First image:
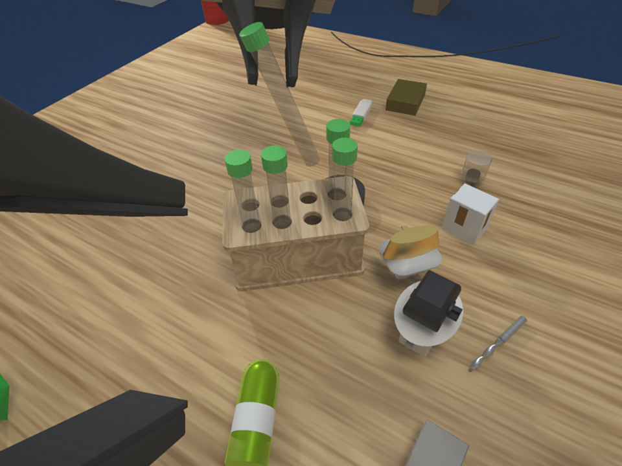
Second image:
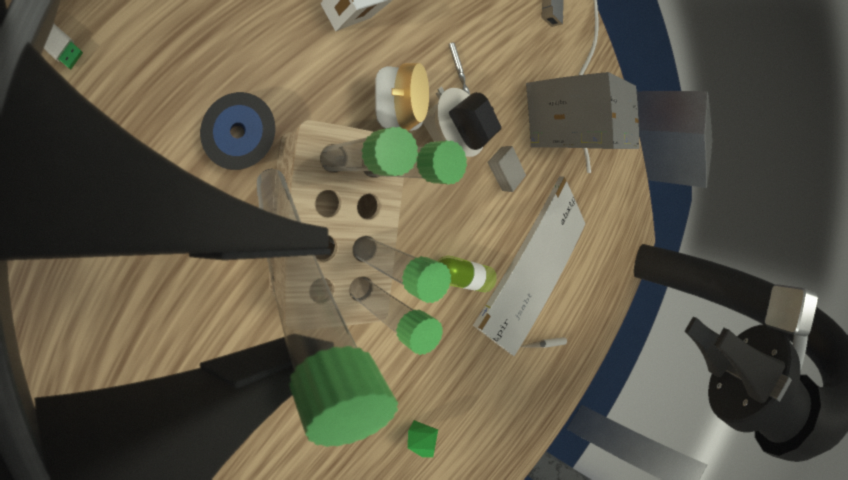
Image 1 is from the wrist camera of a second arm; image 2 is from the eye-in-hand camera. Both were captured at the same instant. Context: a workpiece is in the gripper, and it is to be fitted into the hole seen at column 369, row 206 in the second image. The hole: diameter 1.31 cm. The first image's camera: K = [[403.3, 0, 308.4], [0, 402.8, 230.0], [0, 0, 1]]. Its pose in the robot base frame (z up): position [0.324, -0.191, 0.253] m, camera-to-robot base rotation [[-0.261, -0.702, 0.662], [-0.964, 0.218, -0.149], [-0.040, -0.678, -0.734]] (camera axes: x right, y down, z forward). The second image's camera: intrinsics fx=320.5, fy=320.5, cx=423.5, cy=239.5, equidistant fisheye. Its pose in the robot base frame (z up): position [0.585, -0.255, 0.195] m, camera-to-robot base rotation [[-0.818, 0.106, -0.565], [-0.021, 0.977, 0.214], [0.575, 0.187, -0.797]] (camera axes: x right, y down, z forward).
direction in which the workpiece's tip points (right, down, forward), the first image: [0.35, 0.62, 0.70]

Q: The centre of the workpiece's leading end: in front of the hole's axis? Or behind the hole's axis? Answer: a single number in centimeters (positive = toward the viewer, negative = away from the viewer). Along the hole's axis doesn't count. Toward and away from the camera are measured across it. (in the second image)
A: 5.17

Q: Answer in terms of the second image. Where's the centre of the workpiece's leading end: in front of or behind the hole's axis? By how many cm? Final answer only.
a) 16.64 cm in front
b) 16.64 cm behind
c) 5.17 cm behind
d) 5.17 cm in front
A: d
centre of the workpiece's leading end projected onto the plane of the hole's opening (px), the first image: (313, 170)
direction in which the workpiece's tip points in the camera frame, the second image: [-0.49, -0.49, 0.72]
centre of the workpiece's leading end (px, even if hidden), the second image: (270, 182)
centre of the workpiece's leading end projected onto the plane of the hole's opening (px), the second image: (268, 181)
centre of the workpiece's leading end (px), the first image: (312, 161)
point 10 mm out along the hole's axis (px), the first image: (312, 207)

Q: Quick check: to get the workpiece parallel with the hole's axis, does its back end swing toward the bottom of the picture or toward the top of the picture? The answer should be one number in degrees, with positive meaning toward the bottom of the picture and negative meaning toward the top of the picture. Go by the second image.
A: -18
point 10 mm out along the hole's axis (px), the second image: (378, 208)

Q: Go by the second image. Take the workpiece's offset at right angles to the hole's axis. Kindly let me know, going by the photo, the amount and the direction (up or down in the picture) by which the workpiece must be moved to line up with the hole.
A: Down, 1.7 mm

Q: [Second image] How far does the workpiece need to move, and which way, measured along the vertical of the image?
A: 1.7 mm toward the bottom
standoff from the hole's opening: 0.93 cm
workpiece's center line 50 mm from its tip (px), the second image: (286, 243)
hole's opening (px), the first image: (312, 217)

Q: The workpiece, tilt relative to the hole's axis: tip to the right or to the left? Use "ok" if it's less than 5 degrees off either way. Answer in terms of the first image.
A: right

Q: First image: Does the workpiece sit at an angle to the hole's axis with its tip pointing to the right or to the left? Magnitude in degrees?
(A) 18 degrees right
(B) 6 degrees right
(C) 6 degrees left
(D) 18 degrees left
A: A
